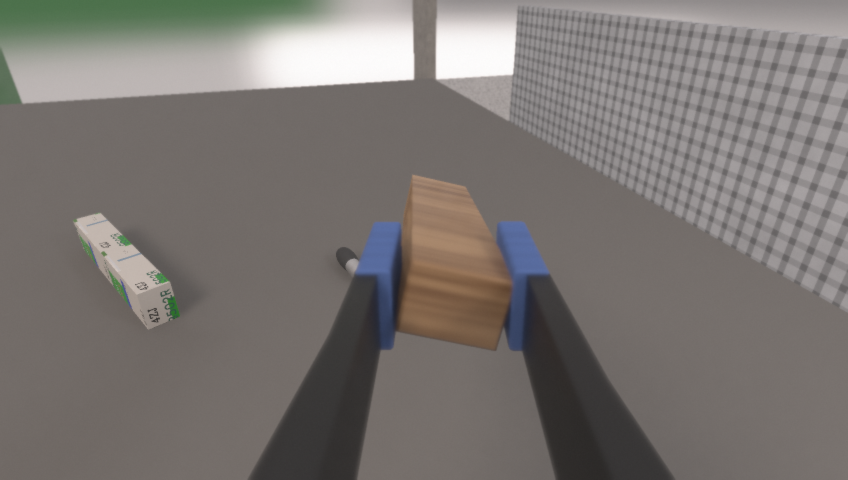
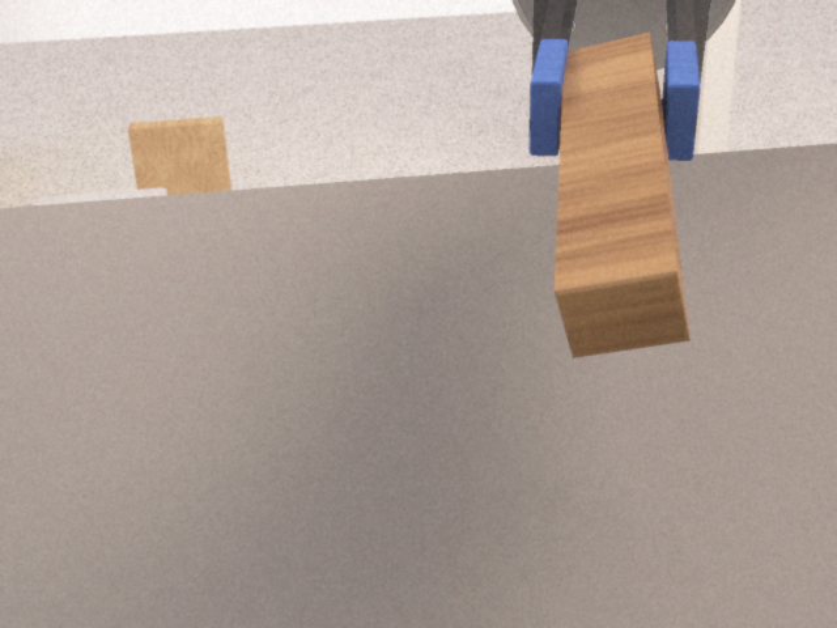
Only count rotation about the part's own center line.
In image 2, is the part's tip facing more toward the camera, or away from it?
Toward
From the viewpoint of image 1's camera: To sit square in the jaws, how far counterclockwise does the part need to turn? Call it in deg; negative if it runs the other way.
14
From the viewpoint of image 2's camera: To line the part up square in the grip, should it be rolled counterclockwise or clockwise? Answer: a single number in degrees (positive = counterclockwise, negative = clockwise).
-14
